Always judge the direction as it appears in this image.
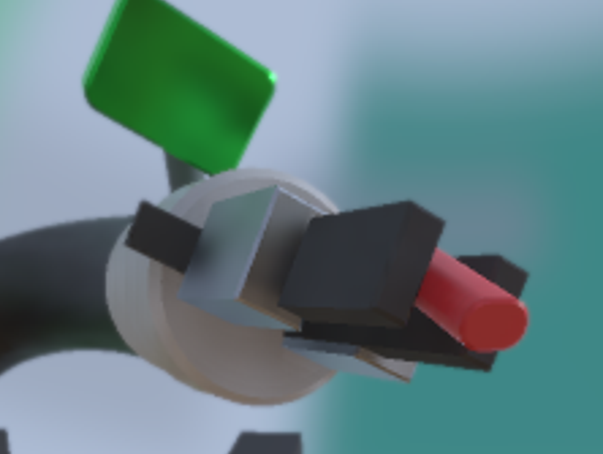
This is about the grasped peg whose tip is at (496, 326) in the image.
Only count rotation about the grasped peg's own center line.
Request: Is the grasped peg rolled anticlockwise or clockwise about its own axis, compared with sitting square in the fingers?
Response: Anticlockwise
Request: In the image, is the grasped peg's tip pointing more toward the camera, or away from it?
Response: Toward
